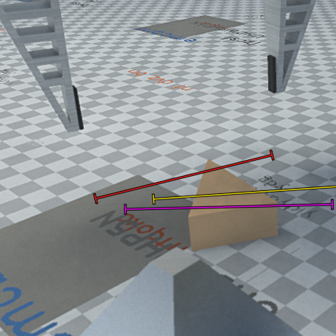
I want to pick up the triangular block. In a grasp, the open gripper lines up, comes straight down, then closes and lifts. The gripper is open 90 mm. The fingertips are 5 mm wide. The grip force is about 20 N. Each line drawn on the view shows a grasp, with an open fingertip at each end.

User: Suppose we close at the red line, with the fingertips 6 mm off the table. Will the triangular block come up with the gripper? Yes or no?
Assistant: No
